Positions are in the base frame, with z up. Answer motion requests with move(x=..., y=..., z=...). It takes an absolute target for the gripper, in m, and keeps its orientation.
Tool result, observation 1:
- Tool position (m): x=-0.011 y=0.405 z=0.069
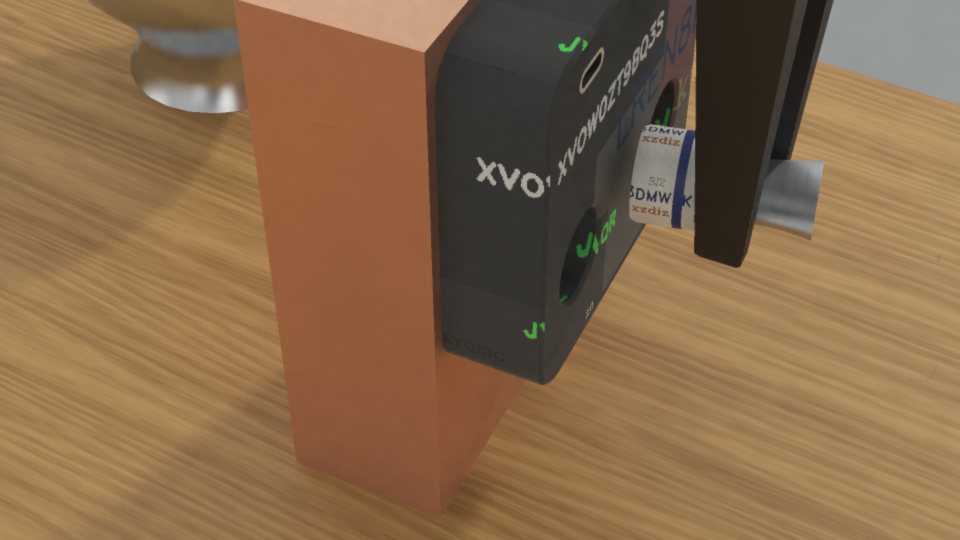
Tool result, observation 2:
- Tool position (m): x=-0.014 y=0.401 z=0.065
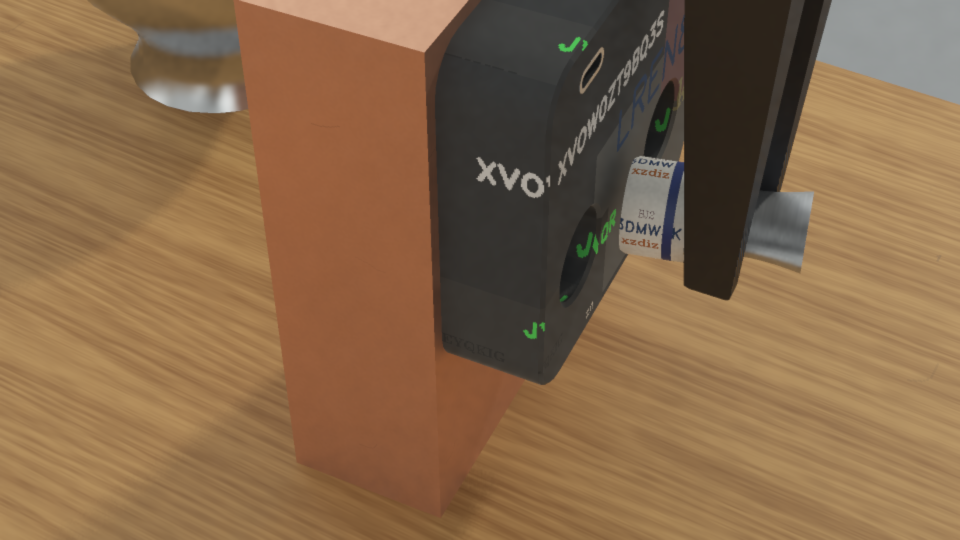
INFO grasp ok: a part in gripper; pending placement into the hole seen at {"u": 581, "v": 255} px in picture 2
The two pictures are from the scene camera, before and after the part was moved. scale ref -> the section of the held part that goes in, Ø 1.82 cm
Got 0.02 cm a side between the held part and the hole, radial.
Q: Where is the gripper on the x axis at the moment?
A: -0.014 m
